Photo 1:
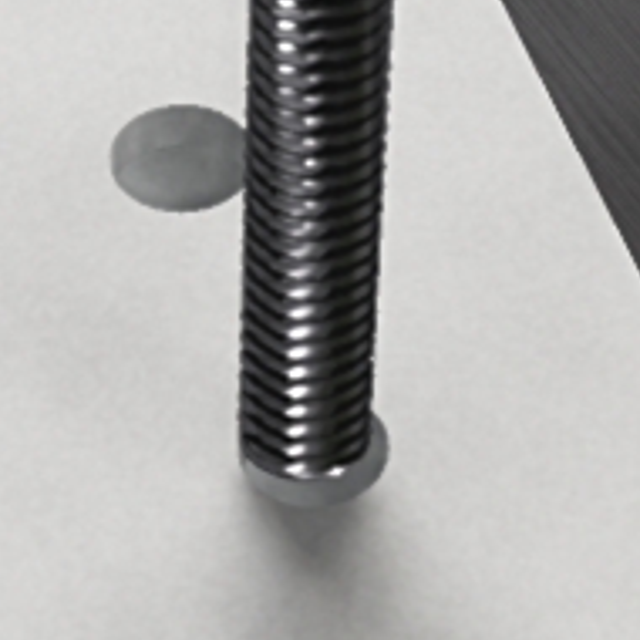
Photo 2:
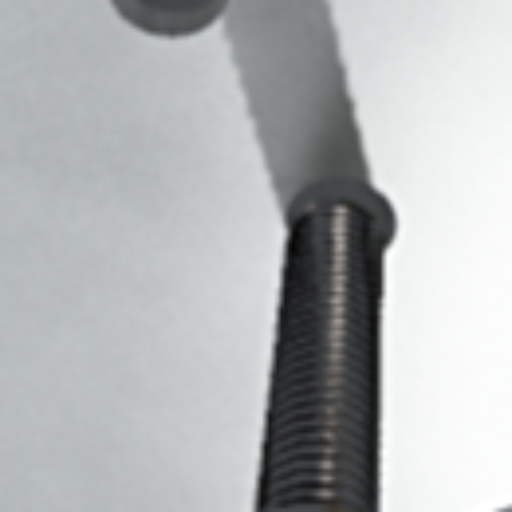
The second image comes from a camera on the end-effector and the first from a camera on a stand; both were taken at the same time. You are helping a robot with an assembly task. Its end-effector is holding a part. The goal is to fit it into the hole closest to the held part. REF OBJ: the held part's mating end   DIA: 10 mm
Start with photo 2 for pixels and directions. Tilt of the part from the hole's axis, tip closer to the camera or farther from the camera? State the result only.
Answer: Farther

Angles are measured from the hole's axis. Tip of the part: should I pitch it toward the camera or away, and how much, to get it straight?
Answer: Toward, 8.6°

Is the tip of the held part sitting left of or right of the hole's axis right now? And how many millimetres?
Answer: 1 mm left

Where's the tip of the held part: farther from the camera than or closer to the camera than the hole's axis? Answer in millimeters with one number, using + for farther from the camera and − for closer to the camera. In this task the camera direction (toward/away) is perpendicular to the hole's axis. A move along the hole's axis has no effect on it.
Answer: 1

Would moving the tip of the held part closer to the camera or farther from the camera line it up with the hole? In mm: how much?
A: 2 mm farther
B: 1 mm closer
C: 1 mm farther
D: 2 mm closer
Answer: B

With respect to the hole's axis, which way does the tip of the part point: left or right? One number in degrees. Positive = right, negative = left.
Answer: 0.0
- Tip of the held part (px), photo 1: (303, 439)
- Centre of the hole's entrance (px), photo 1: (313, 447)
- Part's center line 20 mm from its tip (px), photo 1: (312, 225)
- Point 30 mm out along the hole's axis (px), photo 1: (310, 166)
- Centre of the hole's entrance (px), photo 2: (341, 224)
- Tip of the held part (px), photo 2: (335, 241)
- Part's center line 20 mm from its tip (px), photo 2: (327, 352)
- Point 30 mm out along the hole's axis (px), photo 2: (328, 438)
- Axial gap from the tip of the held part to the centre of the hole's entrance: 2 mm
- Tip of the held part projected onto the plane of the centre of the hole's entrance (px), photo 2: (335, 230)
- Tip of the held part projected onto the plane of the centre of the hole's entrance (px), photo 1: (304, 454)
